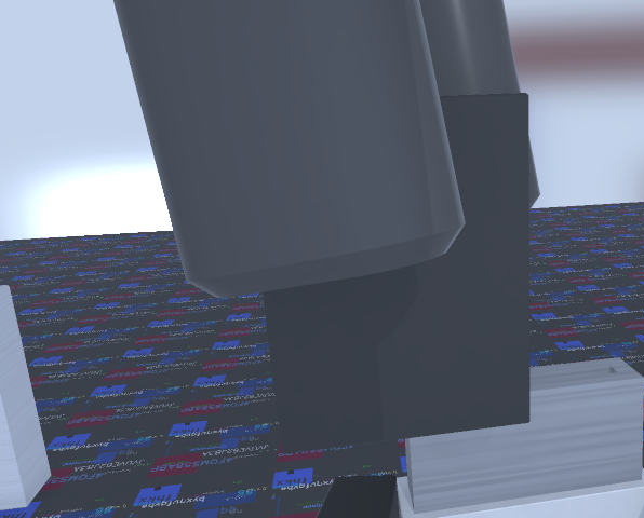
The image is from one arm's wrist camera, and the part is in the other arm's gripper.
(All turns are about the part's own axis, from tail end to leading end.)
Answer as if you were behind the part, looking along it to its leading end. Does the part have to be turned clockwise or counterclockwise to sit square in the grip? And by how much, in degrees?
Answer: 30.1° clockwise
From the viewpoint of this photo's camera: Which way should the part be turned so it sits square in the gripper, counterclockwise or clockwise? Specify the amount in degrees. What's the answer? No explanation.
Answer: 30.1° clockwise
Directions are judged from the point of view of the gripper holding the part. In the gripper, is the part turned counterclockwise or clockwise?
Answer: counterclockwise
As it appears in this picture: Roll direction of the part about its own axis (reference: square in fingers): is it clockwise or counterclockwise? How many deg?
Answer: 30.1° counterclockwise
